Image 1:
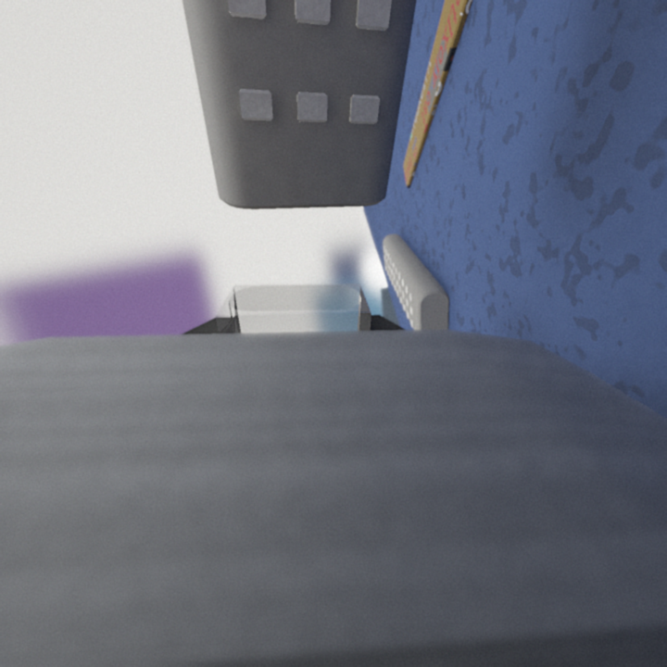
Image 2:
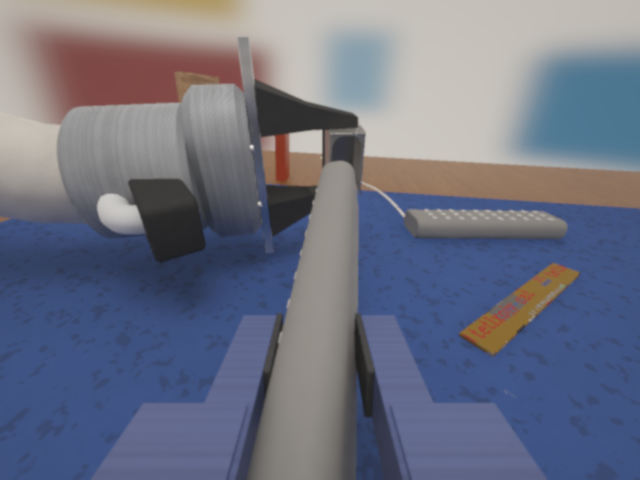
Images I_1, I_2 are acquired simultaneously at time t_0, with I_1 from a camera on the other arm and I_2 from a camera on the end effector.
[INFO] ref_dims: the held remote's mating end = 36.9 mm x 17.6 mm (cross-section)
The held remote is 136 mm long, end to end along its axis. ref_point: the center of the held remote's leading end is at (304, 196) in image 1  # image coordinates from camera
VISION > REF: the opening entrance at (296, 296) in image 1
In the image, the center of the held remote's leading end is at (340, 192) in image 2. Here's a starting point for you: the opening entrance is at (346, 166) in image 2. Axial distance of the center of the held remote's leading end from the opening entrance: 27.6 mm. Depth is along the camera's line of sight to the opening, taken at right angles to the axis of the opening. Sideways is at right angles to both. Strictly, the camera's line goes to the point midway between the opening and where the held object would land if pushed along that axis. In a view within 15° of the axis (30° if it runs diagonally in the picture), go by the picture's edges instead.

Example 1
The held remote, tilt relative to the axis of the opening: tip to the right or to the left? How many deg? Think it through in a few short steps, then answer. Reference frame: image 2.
Tip at (340, 192)
50 mm back along its center line: (334, 249)
If it were straight, that would be at (357, 247)
The difference has a component of 22.4 px to the left
At about 2.4 px/mm, that's 22.4 / 2.4 = 9.3 mm
Its tail end leans asin(9.3 / 50) = 11° that way, so its tip points to the right
Answer: right, 11 degrees
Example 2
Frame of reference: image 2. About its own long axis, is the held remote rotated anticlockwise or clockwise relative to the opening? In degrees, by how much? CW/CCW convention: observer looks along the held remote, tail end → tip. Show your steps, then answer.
Across its tip, its midline runs from (326, 194) to (354, 191)
Matched to the opening, that would run from (326, 191) to (354, 193)
So it's rolled about 10° anticlockwise
Answer: anticlockwise, 10 degrees
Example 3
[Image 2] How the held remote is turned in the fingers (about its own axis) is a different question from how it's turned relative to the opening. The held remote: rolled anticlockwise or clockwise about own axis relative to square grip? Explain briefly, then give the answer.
Across its tip, its midline runs from (326, 194) to (354, 191)
Square in the fingers, that would run from (326, 191) to (354, 193)
So it's rolled about 10° anticlockwise
Answer: anticlockwise
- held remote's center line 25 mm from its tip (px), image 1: (303, 45)
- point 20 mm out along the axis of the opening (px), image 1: (292, 225)
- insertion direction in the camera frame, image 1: [-0.01, 0.87, 0.50]
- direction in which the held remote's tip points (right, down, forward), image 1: [-0.05, 0.76, 0.65]
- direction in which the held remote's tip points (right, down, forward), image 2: [0.11, -0.61, 0.78]
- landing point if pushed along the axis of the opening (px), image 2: (334, 172)
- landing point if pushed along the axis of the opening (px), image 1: (308, 307)
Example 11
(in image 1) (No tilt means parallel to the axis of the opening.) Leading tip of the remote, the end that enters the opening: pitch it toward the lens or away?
Toward the lens
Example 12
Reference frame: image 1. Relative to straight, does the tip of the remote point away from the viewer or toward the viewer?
away
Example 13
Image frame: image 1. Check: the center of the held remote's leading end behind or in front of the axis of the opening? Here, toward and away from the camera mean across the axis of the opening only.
in front
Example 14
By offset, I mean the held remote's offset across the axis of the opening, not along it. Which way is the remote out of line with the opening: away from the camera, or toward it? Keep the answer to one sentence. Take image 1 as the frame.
It is out of line toward the camera.
